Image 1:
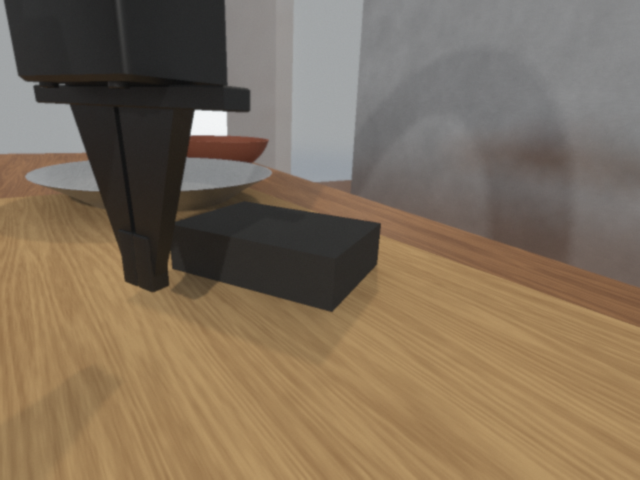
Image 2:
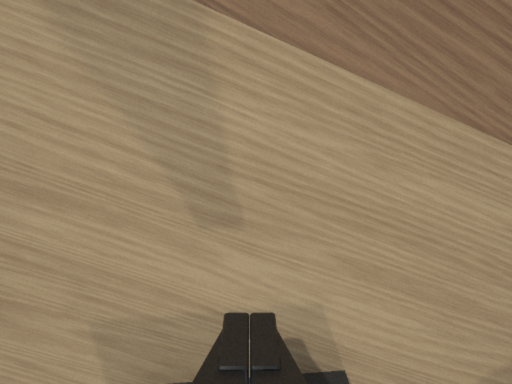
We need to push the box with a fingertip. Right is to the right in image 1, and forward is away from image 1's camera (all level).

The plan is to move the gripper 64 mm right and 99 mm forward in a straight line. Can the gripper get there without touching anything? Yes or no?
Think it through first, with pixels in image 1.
Path of the gripper's tip: (147, 284) to (324, 218)
Height above the table: 18 mm to 18 mm
After 42 mm, a finger hits the box at (226, 235).
Answer: No
